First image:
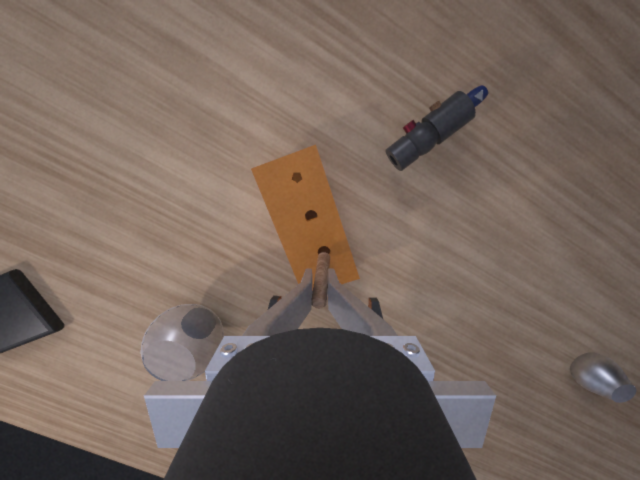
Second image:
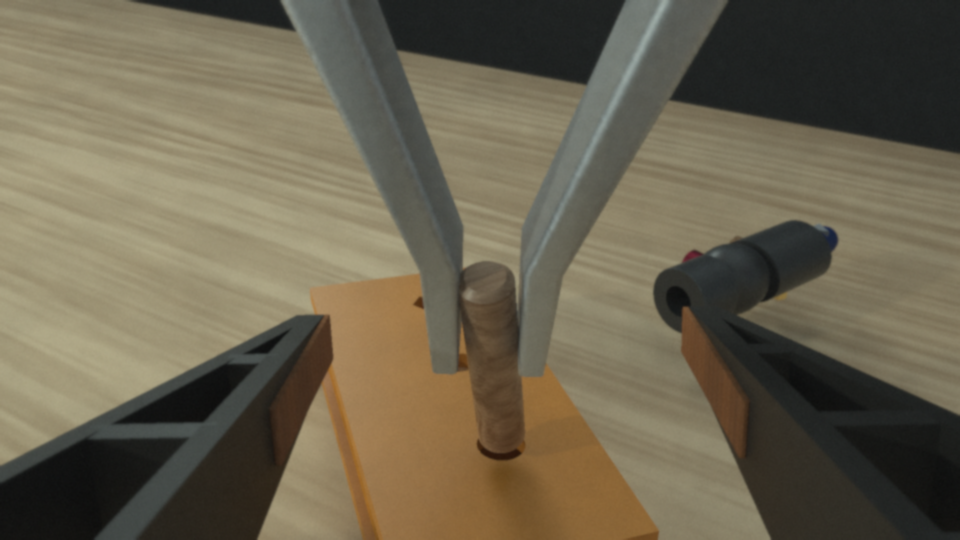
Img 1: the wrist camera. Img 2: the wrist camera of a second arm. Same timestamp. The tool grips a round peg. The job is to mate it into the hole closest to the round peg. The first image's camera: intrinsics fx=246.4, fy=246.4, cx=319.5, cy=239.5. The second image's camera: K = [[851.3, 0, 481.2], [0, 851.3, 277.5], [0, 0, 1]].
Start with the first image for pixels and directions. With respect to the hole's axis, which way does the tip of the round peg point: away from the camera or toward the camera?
Toward
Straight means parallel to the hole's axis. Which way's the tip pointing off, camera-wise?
Toward the camera.
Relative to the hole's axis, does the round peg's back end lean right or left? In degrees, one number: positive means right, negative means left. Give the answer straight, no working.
-6
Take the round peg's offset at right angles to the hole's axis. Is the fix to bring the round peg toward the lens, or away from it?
Toward the lens, 1.9 mm.
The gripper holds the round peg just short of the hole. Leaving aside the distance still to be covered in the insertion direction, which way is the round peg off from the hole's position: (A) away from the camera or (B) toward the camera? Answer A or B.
A
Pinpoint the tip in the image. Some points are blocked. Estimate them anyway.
[324, 256]
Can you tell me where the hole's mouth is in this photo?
[324, 252]
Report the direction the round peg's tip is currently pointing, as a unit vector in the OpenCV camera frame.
[0.09, -0.58, 0.81]
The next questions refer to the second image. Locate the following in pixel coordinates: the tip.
[501, 435]
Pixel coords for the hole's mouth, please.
[501, 444]
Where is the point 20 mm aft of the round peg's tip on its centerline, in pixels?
[495, 375]
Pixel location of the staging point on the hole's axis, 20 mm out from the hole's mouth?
[504, 361]
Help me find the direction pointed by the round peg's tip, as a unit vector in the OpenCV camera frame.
[0.07, 0.68, 0.73]
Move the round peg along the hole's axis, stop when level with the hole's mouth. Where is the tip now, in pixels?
[501, 450]
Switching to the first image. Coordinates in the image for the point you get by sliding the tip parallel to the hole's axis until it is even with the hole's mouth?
[324, 254]
